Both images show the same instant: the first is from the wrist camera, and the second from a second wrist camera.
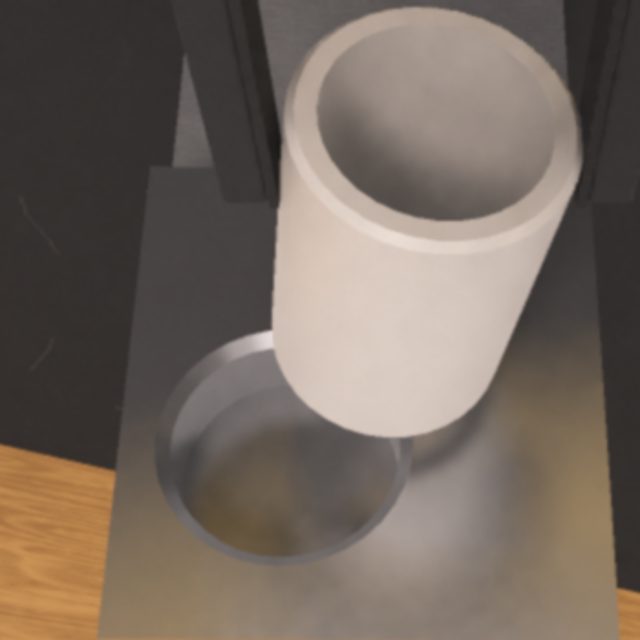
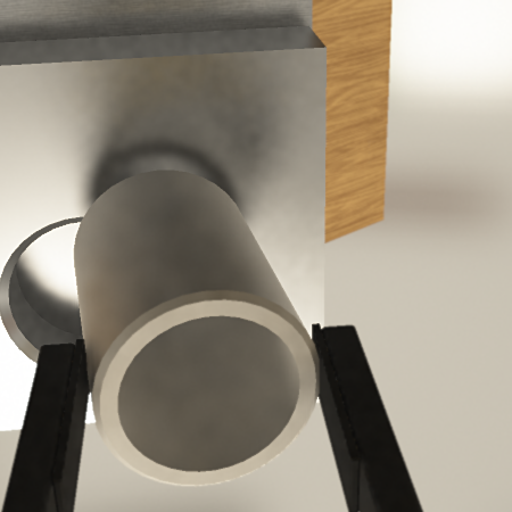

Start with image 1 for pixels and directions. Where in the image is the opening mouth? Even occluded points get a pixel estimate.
(284, 442)

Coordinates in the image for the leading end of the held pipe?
(387, 332)

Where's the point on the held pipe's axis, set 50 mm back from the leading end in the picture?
(436, 124)

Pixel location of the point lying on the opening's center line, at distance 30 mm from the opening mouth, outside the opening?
(266, 350)

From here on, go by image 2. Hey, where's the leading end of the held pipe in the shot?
(162, 253)

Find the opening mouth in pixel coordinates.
(92, 302)

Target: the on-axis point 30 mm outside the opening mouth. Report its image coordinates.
(86, 379)

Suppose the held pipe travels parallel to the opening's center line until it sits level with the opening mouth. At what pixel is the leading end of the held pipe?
(161, 234)

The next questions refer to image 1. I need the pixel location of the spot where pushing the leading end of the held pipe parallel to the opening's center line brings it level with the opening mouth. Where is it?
(387, 360)

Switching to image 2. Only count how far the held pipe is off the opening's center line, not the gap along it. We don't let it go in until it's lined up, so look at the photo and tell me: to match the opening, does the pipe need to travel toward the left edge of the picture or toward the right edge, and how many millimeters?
Toward the left edge, 14 mm

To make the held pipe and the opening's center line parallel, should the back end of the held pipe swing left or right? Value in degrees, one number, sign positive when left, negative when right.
7

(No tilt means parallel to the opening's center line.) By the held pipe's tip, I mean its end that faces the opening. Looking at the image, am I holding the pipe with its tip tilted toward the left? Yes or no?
Yes

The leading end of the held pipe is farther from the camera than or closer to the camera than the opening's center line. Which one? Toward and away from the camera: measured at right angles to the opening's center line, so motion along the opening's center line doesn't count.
closer

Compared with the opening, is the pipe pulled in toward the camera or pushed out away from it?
Pulled in

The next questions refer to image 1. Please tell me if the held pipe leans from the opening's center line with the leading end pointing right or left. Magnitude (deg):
left, 6 degrees
